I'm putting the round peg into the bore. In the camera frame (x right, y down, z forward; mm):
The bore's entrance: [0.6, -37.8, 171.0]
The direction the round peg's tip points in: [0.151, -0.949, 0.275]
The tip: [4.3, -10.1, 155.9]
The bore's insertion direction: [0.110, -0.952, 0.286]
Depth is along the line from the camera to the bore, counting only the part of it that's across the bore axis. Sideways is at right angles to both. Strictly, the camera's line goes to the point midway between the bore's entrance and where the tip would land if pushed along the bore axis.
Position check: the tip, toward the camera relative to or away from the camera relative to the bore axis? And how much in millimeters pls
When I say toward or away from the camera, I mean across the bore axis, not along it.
Toward, 6.7 mm
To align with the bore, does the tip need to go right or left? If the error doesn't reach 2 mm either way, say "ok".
Left
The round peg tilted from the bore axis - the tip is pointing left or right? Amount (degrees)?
Right, 2.4 deg
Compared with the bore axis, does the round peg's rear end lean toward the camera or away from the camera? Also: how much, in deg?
Away, 0.7 deg
